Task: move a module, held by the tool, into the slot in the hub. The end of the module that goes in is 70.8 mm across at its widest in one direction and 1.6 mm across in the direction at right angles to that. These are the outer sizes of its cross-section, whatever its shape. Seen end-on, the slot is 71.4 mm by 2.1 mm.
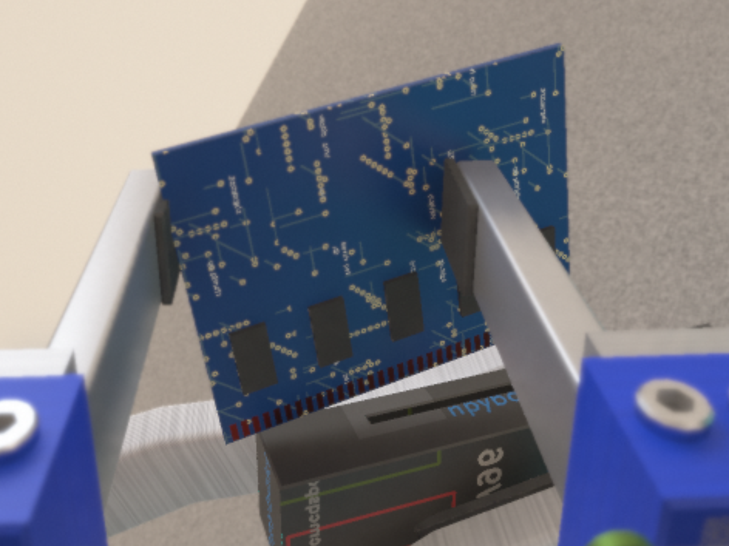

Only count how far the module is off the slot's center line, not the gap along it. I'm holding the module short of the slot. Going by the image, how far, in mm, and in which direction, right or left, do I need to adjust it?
24.4 mm, right
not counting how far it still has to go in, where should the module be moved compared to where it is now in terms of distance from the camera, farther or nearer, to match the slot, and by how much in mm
farther, 12.8 mm
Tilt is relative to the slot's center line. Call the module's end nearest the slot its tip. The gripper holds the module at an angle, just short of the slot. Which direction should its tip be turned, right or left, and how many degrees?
Left, 5.9 degrees
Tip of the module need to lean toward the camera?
Yes
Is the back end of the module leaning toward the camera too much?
Yes
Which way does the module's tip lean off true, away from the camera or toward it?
Away
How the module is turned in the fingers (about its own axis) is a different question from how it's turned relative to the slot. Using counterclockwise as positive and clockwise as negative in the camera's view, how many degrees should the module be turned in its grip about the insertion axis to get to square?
-16.9°
